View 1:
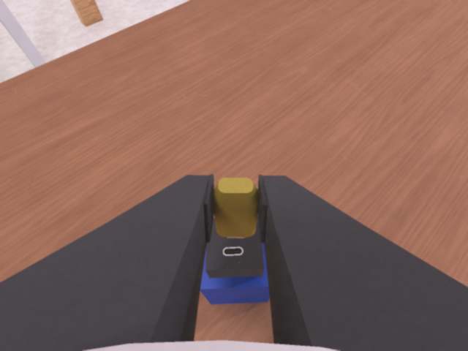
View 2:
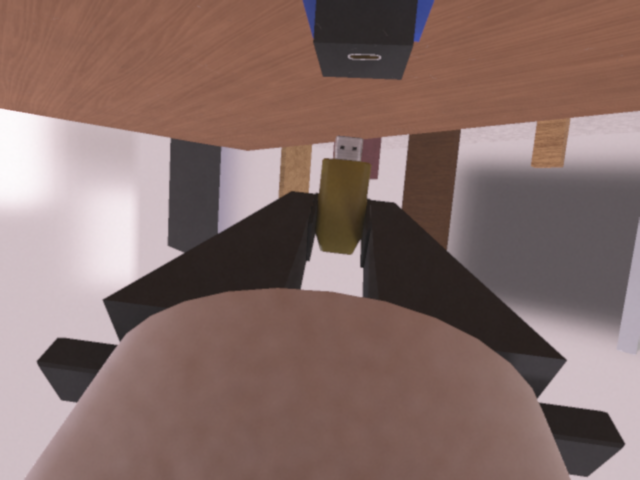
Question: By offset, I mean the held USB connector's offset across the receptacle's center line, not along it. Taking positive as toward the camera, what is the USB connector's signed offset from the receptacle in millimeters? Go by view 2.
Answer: +1.3 mm
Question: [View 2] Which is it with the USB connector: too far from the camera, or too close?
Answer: Too close to the camera, 1.3 mm.
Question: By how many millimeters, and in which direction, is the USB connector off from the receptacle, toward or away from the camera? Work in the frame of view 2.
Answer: 1.3 mm toward the camera
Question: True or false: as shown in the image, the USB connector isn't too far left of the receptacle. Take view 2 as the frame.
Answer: False
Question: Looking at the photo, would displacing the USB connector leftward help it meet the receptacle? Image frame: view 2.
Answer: No
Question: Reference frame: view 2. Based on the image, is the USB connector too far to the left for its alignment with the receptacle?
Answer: Yes
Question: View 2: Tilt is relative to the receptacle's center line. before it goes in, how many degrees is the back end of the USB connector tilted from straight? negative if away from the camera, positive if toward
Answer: -3°
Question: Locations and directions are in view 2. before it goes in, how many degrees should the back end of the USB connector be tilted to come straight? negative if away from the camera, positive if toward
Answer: +3°
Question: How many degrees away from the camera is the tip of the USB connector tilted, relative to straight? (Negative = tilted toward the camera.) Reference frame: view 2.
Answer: -3°
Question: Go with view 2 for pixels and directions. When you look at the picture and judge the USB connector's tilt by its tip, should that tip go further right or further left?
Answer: The tip should go further left.
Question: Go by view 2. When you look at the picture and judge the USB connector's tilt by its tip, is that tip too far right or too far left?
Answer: The tip is too far right.
